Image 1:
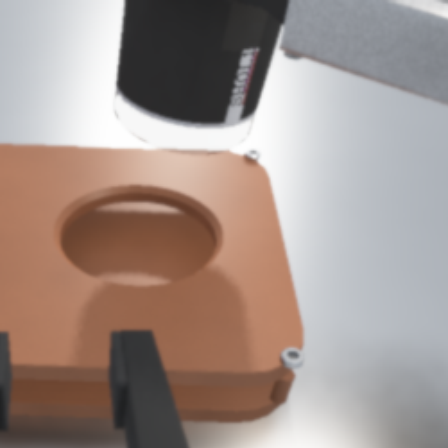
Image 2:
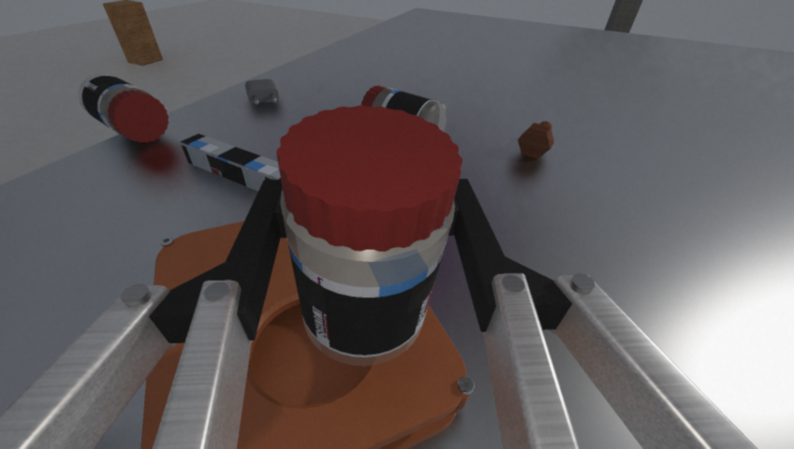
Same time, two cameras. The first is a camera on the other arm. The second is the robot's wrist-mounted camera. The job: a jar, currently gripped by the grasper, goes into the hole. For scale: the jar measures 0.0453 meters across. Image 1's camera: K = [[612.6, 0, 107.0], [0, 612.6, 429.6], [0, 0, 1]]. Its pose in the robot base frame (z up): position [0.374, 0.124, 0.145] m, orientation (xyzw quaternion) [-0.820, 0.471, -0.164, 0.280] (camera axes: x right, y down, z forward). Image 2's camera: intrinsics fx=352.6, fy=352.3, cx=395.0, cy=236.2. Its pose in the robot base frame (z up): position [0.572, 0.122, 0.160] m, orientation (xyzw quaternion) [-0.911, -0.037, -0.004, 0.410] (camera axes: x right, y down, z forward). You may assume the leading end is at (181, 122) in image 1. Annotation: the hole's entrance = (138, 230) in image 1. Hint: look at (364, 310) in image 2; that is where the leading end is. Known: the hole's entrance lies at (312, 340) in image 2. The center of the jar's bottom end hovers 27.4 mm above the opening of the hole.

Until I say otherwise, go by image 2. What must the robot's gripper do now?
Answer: Swing the jar's rear end 5.6° away from the camera, pivoting on its leading end. Shift the jar 22.0 mm left and 8.4 mm away from the camera. Then guide it straight in.
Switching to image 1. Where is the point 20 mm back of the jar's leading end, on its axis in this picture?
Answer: (194, 54)
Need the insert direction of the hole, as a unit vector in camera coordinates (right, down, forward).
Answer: [0.00, 0.61, 0.79]
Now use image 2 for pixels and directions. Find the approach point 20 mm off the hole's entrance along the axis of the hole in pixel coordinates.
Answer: (306, 313)
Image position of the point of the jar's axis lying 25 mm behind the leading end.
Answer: (366, 269)
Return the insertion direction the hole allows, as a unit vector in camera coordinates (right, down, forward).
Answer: [-0.04, 0.75, 0.66]
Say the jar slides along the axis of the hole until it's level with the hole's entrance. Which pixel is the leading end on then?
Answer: (365, 348)
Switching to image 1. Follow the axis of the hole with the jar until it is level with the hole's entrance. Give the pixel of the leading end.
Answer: (173, 199)
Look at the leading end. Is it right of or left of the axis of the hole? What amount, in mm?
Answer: 11.5 mm right
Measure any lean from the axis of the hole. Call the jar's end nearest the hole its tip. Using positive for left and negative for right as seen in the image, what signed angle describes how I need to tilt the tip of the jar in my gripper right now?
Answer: -5.8°
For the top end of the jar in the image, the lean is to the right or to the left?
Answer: right
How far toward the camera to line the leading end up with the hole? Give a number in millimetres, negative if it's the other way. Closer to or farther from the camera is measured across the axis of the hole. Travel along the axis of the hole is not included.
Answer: 20.6
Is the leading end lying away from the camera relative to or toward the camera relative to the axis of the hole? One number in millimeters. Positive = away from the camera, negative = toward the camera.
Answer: 20.6
